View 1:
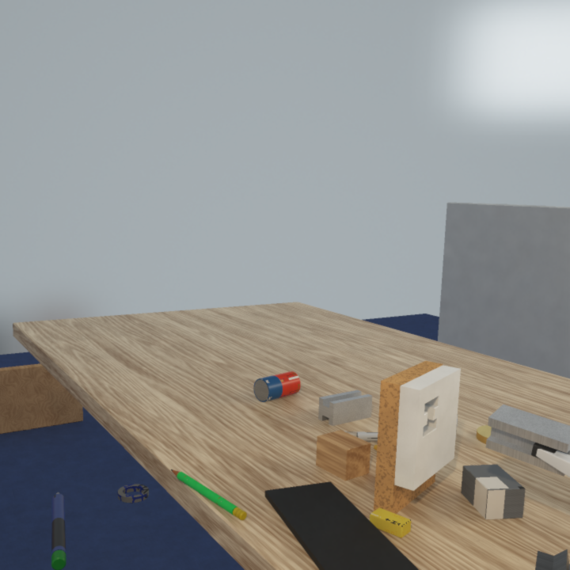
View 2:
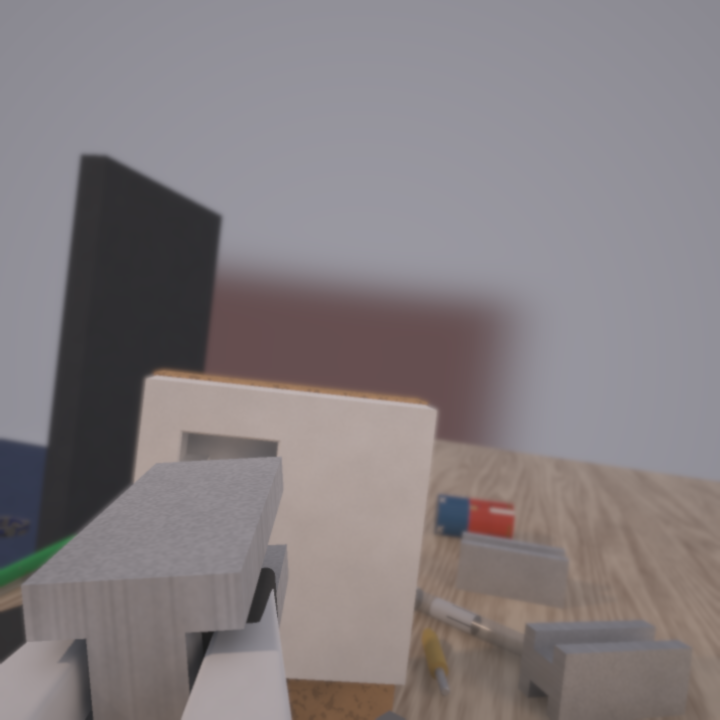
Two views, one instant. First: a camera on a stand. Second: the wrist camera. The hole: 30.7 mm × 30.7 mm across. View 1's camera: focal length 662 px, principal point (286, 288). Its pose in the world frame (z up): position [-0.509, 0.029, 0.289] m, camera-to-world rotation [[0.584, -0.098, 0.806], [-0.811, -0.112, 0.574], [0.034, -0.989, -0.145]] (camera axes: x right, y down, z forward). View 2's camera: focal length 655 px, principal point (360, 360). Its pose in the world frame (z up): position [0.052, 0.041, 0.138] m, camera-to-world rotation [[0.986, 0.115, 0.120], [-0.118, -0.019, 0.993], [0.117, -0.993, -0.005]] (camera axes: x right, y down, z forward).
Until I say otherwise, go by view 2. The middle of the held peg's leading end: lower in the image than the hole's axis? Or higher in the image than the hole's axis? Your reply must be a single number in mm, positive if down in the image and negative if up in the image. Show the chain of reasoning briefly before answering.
Tip at (223, 520), hole at (225, 484)
Gap along the axis ≈ 56.3 mm
Pushed straight in, it lands at (238, 474)
Its miss has a component of 10.1 px up in the image
Scale that way ≈ 3.11 px/mm
Offset = 10.1 / 3.11 = 3.2 mm
Final answer: -3.2

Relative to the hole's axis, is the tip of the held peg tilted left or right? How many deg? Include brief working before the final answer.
Tip at (223, 520)
50 mm back along its center line: (168, 625)
If it were straight, that would be at (195, 602)
The difference has a component of 27.3 px left
At about 6.43 px/mm, that's 27.3 / 6.43 = 4.2 mm
Its rear end leans asin(4.2 / 50) = 5° that way, so its tip points right
Final answer: right, 5 degrees

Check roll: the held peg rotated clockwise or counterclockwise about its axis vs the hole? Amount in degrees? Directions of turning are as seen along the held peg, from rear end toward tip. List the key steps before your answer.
Across its tip, its midline runs from (160, 523) to (285, 517)
Matched to the hole, that would run from (161, 513) to (284, 527)
So it's rolled about 10° counterclockwise
Final answer: counterclockwise, 10 degrees

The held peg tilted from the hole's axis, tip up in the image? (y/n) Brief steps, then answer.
Tip at (223, 520)
50 mm back along its center line: (168, 625)
If it were straight, that would be at (195, 602)
The difference has a component of 22.8 px down in the image
At about 6.22 px/mm, that's 22.8 / 6.22 = 3.7 mm
Its rear end leans asin(3.7 / 50) = 4° that way, so its tip points up in the image
Final answer: yes
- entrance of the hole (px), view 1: (431, 416)
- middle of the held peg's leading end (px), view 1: (494, 425)
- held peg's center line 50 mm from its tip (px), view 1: (553, 445)
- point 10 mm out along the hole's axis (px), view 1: (441, 418)
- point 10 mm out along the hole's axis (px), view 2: (222, 491)
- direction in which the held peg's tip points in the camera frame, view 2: [-0.03, -0.09, 1.00]
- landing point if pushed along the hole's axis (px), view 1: (433, 411)

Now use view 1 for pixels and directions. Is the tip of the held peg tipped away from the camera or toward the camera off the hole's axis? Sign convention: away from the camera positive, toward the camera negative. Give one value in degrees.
+3
